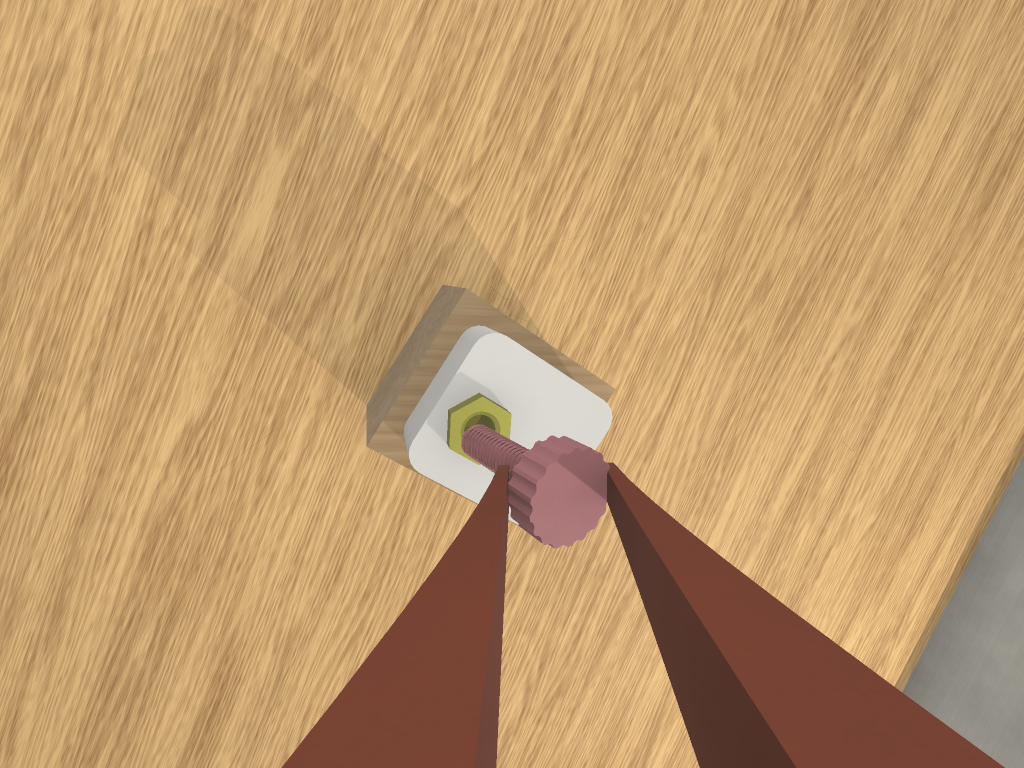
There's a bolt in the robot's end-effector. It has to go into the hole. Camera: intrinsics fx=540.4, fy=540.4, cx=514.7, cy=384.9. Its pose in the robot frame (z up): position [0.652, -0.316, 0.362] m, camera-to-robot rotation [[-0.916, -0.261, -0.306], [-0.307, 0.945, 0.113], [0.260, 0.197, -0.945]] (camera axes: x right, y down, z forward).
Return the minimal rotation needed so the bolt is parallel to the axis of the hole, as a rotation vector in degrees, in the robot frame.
[-3, 19, 0]
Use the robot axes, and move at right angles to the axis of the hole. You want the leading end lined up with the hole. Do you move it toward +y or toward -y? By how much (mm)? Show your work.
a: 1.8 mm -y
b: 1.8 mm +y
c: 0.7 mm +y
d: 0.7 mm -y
Move to the right ≈ 6.6 mm, along [-0.95, -0.32, 0.00]
Move toward the bottom of the picture ≈ 4.1 mm, along [-0.32, 0.95, 0.00]
y: 6.6 × -0.32 + 4.1 × 0.95 = 1.8 mm
So: b
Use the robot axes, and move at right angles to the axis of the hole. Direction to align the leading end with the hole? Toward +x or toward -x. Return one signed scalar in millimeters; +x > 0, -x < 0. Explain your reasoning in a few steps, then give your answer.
Move to the right ≈ 6.6 mm, along [-0.95, -0.32, 0.00]
Move toward the bottom of the picture ≈ 4.1 mm, along [-0.32, 0.95, 0.00]
x: 6.6 × -0.95 + 4.1 × -0.32 = -7.6 mm
So: -7.6
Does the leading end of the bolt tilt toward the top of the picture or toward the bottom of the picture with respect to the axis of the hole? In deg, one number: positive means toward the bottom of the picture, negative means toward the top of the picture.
-3
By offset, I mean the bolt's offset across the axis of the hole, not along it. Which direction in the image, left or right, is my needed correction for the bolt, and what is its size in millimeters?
Right, 6.6 mm
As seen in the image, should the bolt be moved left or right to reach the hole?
Right
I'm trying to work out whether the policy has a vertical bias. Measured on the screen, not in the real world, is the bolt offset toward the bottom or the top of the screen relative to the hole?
Top
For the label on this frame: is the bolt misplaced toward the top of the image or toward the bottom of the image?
Top
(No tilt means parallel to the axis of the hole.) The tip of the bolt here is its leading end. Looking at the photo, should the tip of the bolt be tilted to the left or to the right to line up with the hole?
To the right.
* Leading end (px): (475, 440)
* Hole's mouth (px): (480, 431)
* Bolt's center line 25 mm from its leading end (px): (516, 464)
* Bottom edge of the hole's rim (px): (480, 446)
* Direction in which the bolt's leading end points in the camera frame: [-0.56, -0.22, 0.80]
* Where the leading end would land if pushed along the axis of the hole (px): (463, 422)
